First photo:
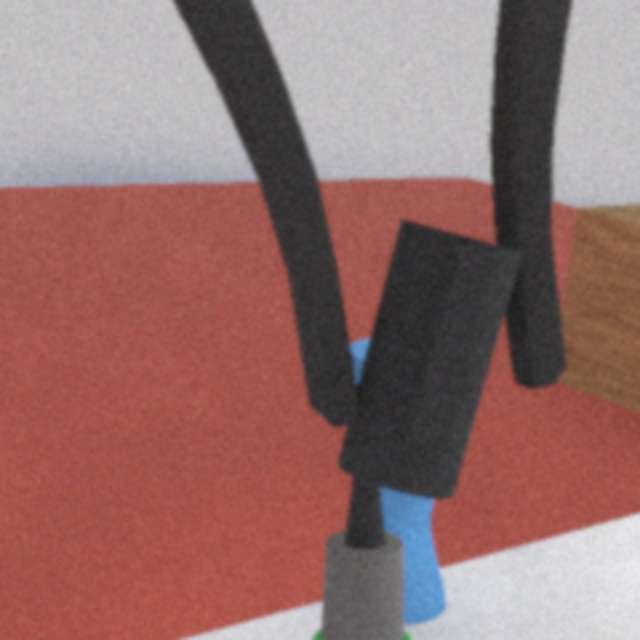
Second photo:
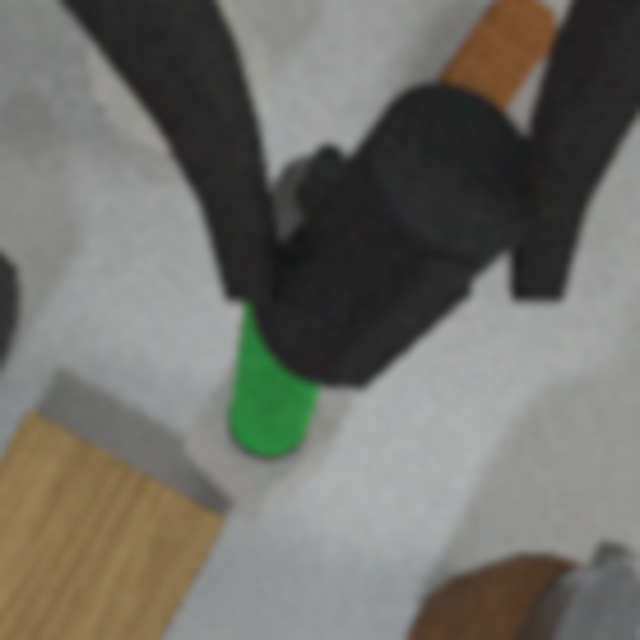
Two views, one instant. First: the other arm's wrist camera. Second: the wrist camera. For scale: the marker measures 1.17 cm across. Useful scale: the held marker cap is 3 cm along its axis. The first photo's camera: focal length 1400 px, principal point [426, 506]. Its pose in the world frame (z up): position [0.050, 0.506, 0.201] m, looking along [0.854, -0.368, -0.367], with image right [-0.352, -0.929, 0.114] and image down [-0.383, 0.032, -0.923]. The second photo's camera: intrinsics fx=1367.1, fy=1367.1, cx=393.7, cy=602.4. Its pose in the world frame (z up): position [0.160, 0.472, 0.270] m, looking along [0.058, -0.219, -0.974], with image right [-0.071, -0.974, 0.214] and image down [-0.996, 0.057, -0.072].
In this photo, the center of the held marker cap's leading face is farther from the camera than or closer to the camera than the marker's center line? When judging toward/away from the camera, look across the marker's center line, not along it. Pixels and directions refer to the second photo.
closer
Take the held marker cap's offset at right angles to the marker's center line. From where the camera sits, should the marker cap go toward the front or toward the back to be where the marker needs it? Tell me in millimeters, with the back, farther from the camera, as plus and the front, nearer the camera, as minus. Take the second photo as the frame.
+19 mm
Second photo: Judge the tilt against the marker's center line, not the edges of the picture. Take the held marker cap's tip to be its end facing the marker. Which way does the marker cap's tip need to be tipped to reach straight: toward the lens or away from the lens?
Away from the lens, by 8°.
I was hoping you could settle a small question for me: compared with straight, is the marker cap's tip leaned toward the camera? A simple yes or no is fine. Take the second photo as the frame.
Yes
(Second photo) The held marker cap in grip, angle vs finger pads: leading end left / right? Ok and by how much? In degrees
24° left
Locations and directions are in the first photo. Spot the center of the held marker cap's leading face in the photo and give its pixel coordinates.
[395, 481]
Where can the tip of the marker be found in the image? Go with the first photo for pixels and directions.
[366, 476]
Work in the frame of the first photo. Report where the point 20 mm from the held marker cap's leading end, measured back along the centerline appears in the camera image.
[438, 319]
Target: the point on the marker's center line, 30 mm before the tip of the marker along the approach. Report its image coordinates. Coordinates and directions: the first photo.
[371, 252]
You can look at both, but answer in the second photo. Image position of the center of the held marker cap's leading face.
[321, 318]
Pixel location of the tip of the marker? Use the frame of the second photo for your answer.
[329, 158]
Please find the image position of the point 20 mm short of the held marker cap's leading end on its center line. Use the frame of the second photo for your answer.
[406, 226]
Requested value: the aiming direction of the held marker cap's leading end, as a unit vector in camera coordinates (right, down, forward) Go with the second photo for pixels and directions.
[-0.40, 0.20, 0.89]
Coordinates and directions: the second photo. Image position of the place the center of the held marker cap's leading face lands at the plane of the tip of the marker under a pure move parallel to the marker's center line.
[315, 337]
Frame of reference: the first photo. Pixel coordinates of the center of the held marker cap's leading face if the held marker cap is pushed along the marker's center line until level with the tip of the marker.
[393, 525]
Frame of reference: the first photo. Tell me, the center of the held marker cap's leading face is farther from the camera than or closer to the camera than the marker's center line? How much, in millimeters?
19 mm closer
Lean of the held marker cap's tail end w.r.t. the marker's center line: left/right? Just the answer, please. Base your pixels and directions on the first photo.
right
